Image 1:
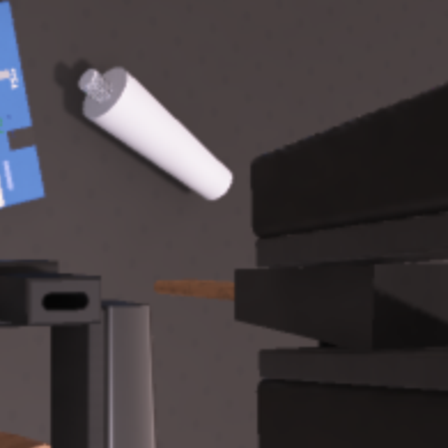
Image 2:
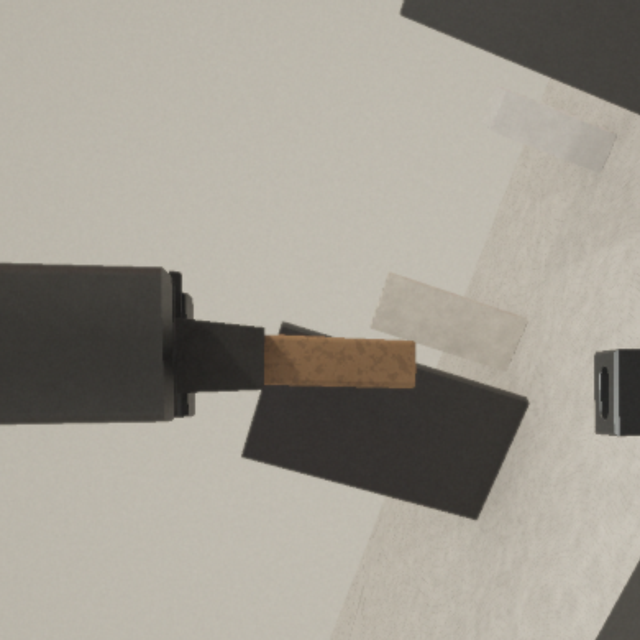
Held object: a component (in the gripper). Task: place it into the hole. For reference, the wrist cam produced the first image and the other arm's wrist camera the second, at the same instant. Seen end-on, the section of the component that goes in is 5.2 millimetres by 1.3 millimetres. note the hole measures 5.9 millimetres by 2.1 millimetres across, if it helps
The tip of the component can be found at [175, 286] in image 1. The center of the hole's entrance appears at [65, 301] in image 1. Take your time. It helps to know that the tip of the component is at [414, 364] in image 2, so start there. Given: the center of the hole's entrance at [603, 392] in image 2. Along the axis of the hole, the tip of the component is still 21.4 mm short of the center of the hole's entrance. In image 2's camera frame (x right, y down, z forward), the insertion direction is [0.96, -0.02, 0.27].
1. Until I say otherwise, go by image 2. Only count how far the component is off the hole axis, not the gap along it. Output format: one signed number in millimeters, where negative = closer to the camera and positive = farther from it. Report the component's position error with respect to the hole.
2.7

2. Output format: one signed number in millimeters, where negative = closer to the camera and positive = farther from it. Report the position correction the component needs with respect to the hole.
-2.7

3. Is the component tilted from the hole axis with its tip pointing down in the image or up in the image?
down

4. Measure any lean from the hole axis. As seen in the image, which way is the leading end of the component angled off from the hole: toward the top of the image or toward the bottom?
bottom

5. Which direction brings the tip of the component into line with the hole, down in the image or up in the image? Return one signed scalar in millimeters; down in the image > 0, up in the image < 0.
3.3
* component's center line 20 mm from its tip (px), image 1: [290, 295]
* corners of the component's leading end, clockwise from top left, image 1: [152, 280], [197, 279], [196, 292], [152, 293]
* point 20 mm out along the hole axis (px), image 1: [139, 311]
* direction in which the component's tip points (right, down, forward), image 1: [-0.33, -0.11, 0.94]
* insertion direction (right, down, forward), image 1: [-0.30, -0.11, 0.95]
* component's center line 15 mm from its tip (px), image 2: [274, 359]
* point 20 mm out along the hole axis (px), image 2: [433, 394]
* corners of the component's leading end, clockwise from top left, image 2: [413, 341], [416, 340], [415, 388], [412, 388]
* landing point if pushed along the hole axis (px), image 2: [593, 364]
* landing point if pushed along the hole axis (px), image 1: [91, 279]
